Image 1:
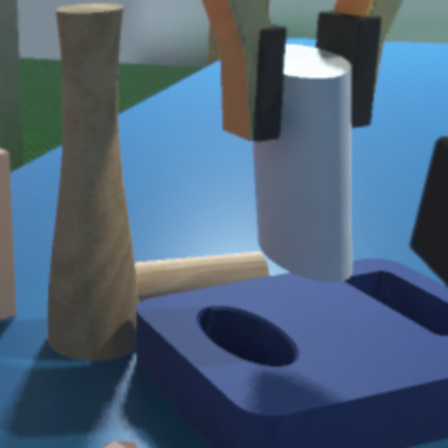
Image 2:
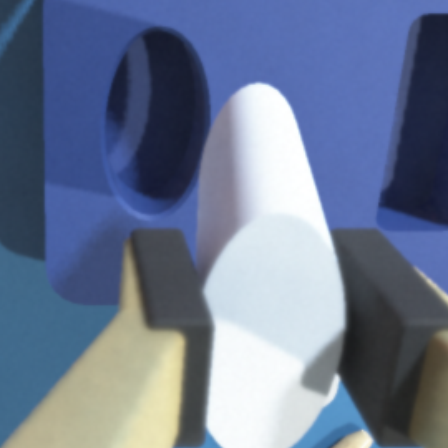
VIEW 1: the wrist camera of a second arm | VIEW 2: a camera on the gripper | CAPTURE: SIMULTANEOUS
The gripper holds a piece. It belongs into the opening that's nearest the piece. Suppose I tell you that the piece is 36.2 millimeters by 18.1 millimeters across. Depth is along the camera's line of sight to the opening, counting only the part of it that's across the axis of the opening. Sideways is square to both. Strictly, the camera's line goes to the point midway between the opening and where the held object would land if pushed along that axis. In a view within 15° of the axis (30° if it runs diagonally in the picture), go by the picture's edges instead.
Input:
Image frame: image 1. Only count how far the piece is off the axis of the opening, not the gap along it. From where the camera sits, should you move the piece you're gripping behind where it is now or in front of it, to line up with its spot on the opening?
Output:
In front
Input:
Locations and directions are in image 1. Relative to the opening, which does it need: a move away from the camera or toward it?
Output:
toward
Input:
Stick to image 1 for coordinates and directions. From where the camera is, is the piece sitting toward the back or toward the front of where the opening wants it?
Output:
back
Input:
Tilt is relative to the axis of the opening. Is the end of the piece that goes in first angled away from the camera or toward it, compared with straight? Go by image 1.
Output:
away
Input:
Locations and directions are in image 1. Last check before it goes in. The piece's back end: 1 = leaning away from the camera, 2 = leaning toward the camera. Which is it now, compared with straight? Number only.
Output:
2
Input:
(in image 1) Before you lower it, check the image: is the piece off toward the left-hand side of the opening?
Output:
No
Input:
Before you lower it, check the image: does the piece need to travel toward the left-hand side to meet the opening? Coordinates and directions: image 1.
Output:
Yes
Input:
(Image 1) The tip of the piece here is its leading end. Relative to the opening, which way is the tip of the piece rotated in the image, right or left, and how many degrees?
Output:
Right, 5.5 degrees
